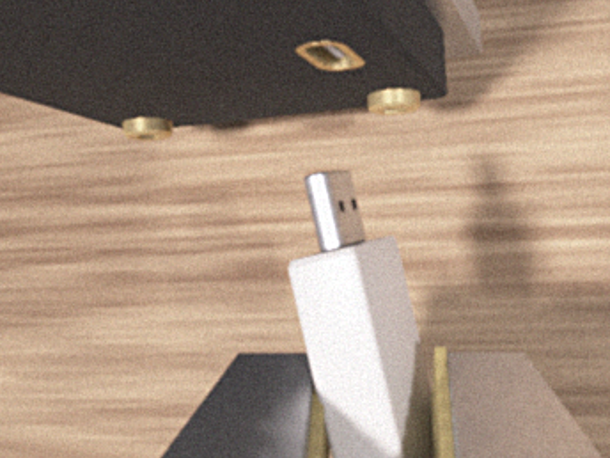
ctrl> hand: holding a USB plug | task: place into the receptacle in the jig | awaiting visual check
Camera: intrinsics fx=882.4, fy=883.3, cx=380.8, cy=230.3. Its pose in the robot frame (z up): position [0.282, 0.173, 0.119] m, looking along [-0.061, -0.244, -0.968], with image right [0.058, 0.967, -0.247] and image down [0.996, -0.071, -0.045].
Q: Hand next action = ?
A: Swing the USB plug's rear end 10° to the left and 4° toward the viewer, pivoting on its tip. Twist it 3° clockwise, as seen from its rear end. Shift the USB plug 1 mm to the right and 3 mm away from the viewer. Then push it straight in.

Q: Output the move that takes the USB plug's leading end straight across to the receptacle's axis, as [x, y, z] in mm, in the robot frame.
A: [0.0, 0.1, -3.1]

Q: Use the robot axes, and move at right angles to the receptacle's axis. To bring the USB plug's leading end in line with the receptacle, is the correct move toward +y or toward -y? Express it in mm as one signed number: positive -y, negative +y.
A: 0

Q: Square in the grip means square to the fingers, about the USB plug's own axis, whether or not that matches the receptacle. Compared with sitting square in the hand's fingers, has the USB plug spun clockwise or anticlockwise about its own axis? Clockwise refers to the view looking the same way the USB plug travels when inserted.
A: anticlockwise

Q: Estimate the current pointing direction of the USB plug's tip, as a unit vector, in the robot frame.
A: [-0.98, -0.15, 0.11]

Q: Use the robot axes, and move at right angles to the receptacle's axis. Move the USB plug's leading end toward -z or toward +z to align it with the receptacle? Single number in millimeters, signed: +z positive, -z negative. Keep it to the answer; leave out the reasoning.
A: -3

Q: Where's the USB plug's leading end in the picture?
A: [327, 173]

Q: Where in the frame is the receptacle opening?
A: [331, 56]

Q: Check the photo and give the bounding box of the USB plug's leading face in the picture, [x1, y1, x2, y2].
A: [302, 169, 350, 176]

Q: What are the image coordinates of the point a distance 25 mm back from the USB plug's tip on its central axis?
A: [388, 436]

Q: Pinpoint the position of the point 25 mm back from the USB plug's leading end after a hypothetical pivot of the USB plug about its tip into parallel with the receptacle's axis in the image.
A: [342, 447]

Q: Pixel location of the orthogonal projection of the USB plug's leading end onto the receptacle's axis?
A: [338, 176]

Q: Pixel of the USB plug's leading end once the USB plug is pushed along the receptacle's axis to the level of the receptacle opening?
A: [320, 48]
